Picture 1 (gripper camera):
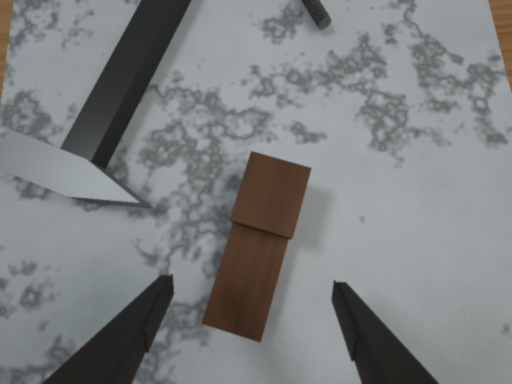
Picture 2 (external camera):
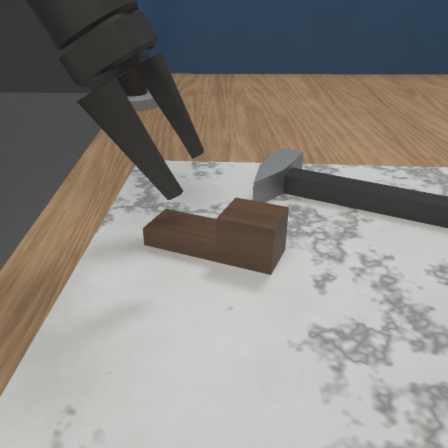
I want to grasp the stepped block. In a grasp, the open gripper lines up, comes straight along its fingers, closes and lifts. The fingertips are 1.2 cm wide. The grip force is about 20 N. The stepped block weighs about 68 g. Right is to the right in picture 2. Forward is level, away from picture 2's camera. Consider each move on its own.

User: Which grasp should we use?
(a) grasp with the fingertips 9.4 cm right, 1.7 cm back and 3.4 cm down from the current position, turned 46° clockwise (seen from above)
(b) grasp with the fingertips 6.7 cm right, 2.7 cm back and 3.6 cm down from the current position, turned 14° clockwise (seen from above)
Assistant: (b)
